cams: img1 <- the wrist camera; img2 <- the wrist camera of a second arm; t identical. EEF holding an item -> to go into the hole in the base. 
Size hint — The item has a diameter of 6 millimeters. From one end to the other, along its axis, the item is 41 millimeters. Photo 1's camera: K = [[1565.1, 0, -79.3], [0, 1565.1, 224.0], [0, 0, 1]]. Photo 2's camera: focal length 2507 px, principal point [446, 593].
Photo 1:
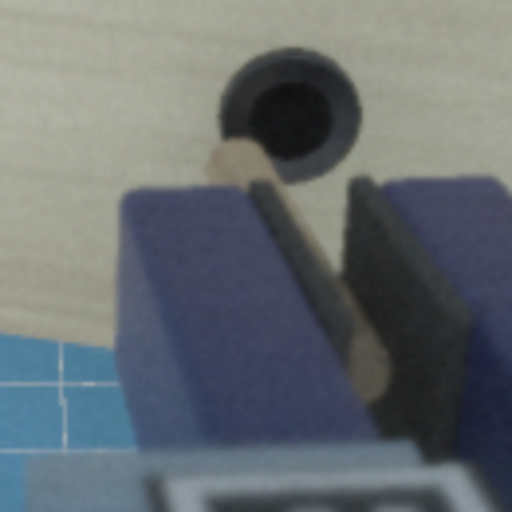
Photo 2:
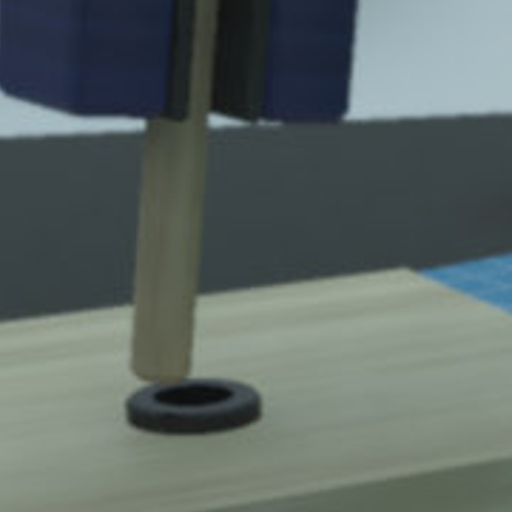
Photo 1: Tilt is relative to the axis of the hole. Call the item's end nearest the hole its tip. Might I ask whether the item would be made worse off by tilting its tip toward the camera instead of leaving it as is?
Yes

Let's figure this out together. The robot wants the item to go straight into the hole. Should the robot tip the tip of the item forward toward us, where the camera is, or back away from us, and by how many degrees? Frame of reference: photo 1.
Back away from us, 2 degrees.

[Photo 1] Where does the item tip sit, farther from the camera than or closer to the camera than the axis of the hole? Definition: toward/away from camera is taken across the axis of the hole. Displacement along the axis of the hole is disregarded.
Farther

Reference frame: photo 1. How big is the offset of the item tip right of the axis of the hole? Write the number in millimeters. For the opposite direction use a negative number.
-6.1

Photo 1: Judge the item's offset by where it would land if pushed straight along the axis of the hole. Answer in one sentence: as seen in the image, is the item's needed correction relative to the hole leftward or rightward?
Its needed correction is rightward.

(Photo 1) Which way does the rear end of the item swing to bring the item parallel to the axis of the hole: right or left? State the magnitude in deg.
Left, 7 degrees
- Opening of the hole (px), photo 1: [290, 121]
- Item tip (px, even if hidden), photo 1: [234, 164]
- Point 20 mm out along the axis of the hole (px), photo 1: [314, 202]
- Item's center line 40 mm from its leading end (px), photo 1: [347, 370]
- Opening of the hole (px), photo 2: [193, 395]
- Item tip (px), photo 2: [159, 378]
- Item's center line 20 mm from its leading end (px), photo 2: [173, 174]
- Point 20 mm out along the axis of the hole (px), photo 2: [183, 198]
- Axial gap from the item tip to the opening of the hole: 3.4 mm
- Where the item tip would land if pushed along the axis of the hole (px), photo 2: [161, 411]
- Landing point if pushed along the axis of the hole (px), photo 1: [232, 151]
